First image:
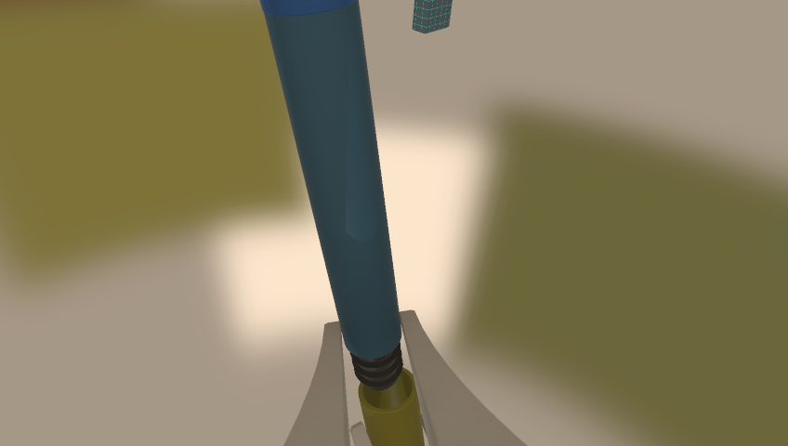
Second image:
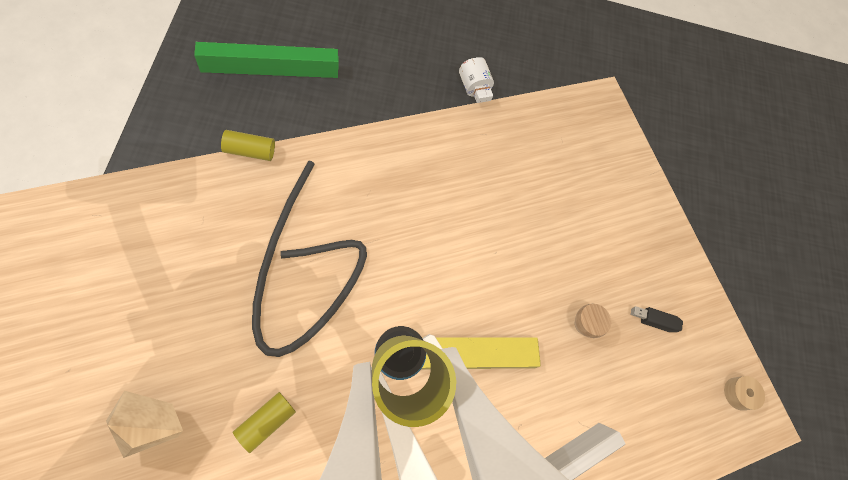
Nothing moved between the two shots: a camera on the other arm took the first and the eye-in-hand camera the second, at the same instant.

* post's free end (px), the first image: [380, 373]
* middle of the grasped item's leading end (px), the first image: [387, 387]
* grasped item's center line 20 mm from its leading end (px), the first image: [393, 424]
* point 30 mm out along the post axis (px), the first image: [388, 420]
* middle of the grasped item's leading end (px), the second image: [403, 367]
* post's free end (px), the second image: [400, 351]
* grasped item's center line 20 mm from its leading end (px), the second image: [408, 374]
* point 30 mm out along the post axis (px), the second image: [401, 347]
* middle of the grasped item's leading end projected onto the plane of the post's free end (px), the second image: [403, 367]
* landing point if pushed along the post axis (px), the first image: [387, 385]
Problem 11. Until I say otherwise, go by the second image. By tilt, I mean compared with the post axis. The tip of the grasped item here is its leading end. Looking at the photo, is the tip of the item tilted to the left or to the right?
To the left.
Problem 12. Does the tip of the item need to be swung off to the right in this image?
Yes.
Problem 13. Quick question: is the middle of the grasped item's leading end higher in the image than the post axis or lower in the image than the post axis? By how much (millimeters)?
5.3 mm lower
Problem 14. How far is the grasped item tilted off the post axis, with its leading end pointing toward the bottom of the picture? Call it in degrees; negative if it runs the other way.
-5
